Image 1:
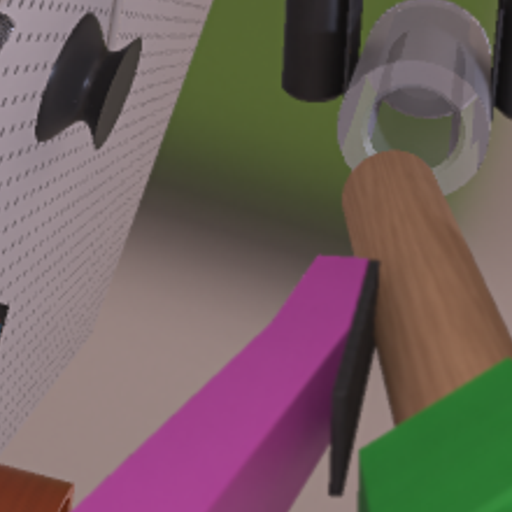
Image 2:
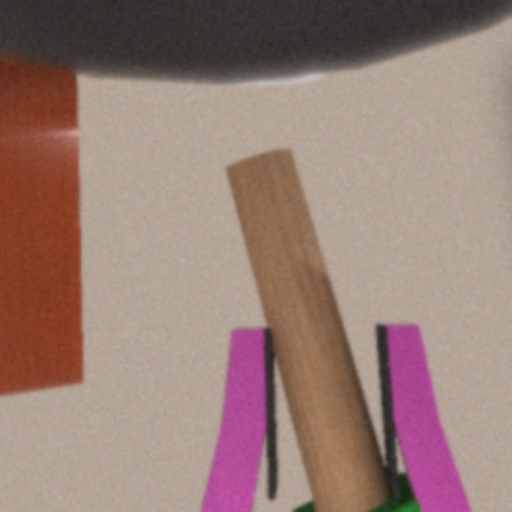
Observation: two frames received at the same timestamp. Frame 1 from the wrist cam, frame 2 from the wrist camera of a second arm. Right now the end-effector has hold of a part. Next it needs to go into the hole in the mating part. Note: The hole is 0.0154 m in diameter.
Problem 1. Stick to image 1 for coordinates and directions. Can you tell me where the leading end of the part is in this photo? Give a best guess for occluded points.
[390, 195]
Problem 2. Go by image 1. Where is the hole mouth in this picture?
[413, 132]
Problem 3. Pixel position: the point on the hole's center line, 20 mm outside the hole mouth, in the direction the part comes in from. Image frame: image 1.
[401, 191]
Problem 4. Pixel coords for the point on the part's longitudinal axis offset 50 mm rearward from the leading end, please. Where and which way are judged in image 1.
[463, 403]
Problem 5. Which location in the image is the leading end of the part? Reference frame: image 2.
[258, 159]
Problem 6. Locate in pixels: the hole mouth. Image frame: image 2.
[264, 77]
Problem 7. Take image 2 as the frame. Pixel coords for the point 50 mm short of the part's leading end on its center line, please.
[331, 418]
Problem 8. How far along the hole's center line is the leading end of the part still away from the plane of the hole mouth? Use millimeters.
16.9 mm
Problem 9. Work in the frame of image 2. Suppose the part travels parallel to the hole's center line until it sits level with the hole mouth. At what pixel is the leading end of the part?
[256, 79]
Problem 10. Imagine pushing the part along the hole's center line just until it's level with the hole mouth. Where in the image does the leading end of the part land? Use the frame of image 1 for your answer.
[401, 146]
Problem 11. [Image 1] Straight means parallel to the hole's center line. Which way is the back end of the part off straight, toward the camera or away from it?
Toward the camera, by 7°.
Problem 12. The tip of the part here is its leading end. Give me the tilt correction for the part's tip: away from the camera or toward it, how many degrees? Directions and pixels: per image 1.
Toward the camera, 7°
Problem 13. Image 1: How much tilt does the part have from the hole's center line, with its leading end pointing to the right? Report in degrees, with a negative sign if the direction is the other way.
-14
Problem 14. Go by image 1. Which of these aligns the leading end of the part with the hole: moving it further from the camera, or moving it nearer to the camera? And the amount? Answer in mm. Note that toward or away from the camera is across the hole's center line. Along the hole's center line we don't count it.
Nearer, 2.9 mm
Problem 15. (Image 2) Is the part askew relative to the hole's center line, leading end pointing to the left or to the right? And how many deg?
Left, 14°
